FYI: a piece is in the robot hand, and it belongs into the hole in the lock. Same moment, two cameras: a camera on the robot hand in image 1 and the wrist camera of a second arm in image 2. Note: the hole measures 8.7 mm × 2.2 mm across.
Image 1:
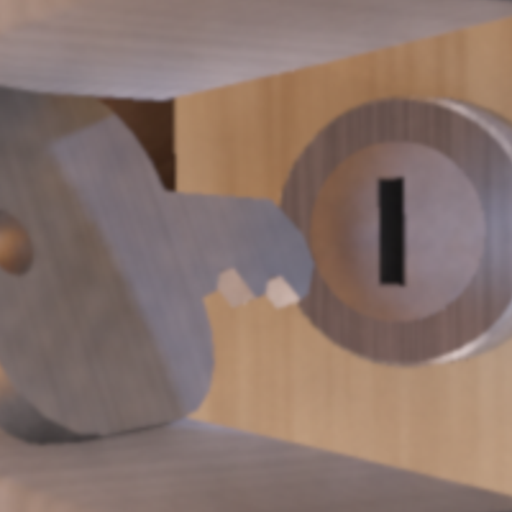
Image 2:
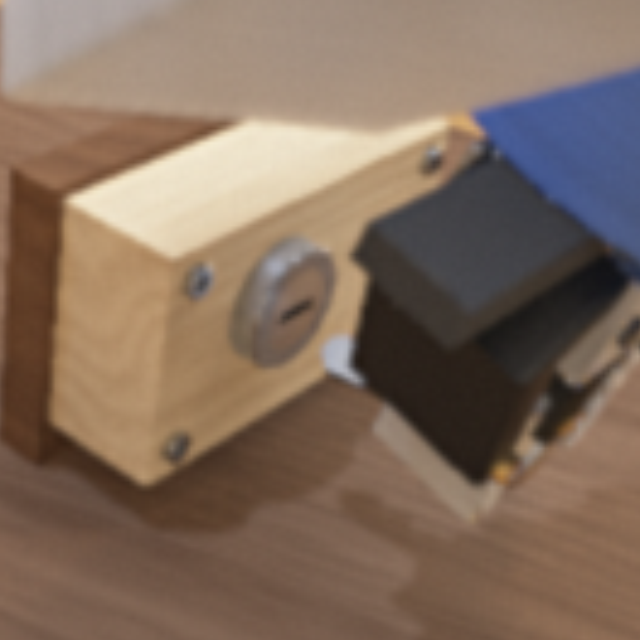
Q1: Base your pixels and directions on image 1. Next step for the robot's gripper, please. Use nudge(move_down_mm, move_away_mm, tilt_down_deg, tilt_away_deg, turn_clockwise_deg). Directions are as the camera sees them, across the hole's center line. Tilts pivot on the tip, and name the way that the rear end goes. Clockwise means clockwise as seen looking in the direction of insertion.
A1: nudge(-1.5, -4.7, 1, 7, 22)
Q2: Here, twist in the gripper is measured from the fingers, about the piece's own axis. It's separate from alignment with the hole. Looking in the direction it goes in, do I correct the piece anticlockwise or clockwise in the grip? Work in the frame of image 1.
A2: clockwise
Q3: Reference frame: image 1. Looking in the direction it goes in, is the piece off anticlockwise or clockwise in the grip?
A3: anticlockwise
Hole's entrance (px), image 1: [392, 231]
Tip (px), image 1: [297, 253]
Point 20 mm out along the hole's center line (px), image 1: [240, 235]
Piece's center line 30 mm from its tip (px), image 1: [69, 252]
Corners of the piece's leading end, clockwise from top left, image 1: [280, 243], [302, 234], [313, 263], [291, 272]
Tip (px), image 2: [327, 347]
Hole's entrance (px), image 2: [296, 310]
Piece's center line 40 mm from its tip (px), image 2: [537, 444]
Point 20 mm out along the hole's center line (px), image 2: [396, 366]
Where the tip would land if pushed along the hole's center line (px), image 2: [298, 330]
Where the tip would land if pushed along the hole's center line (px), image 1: [338, 251]
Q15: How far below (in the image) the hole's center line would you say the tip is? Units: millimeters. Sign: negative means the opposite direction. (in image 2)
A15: 2.7
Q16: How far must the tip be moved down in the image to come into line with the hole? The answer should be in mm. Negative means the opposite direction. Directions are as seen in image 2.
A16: -2.7
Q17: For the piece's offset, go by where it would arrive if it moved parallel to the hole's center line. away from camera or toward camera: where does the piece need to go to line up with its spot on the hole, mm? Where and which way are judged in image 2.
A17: toward camera, 4.1 mm
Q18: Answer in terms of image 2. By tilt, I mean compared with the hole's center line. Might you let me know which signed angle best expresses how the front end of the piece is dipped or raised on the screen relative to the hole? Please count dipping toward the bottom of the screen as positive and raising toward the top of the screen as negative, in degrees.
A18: +4.6°
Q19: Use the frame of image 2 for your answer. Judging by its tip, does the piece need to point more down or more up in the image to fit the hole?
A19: up
